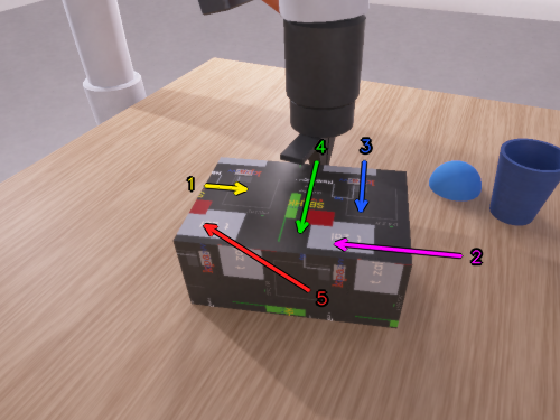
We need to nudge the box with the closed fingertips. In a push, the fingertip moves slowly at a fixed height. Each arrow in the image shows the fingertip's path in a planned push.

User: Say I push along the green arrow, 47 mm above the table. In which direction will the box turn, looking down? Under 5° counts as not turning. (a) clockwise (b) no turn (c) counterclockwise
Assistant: b
